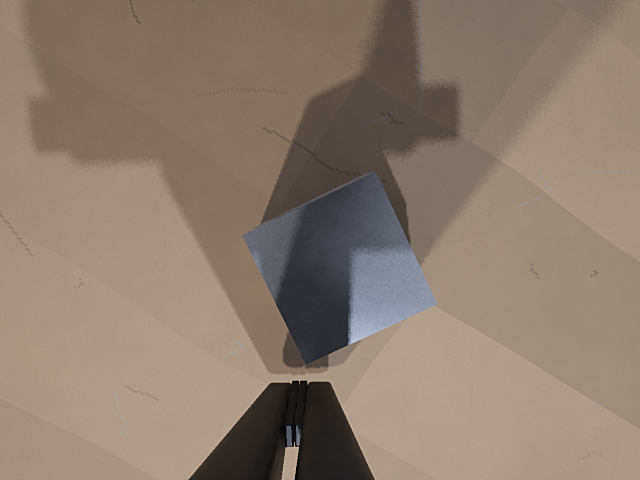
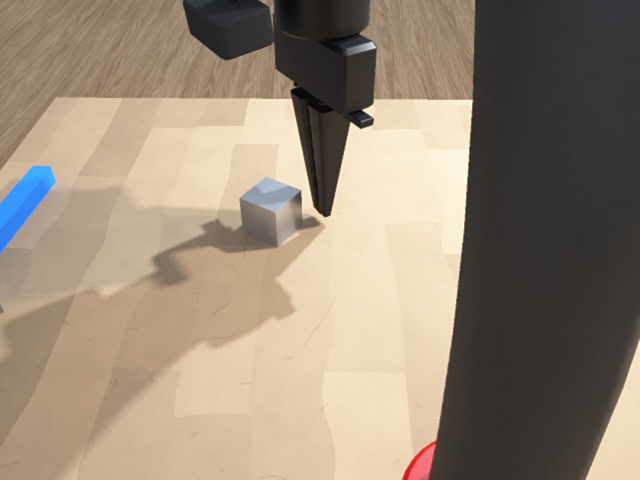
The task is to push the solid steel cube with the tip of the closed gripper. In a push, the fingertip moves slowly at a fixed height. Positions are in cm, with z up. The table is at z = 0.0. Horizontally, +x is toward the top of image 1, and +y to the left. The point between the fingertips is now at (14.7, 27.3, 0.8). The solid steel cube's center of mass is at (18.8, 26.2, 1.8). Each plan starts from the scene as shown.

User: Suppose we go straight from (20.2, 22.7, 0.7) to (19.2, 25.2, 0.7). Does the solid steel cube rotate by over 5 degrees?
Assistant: No.

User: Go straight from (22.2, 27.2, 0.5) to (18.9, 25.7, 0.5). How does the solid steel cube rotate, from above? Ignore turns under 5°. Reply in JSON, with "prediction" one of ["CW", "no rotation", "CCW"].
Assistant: {"prediction": "CW"}

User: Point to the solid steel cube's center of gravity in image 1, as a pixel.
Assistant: (338, 259)

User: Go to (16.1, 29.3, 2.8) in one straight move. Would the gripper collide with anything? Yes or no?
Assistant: No

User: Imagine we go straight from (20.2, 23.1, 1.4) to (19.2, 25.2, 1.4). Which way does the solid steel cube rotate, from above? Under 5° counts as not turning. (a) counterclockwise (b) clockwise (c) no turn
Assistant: c

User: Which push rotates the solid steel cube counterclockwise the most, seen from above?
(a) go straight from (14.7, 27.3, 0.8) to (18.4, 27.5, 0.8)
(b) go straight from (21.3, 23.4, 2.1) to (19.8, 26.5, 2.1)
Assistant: (b)
